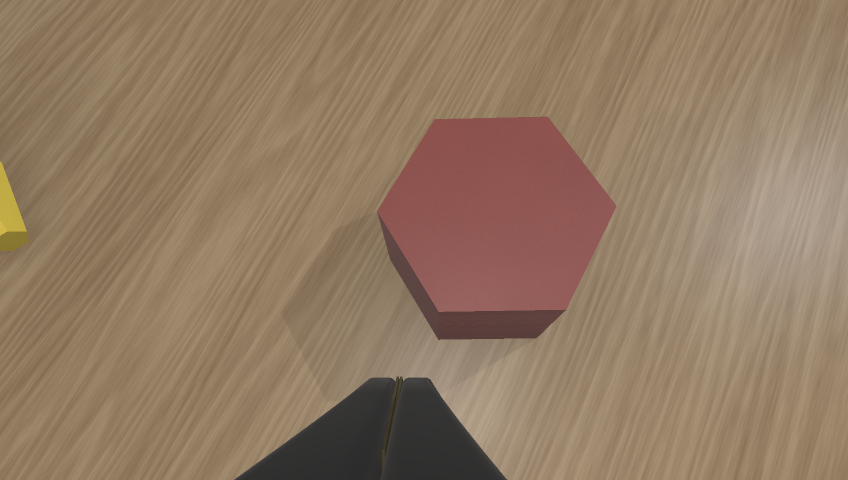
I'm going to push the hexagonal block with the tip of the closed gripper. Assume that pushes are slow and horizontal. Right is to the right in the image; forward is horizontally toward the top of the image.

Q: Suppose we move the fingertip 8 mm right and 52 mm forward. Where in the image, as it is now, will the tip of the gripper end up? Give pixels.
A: (433, 196)

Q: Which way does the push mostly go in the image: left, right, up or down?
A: up

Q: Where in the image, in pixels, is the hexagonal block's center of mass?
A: (489, 236)

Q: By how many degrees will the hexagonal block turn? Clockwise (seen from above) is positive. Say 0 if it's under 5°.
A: 32

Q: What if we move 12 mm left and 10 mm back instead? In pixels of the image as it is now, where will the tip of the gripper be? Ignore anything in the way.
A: (349, 441)

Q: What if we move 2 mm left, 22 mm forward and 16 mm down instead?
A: (399, 317)

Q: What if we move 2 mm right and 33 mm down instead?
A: (413, 403)

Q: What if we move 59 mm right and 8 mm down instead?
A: (637, 398)

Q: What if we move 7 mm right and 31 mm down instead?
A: (432, 402)
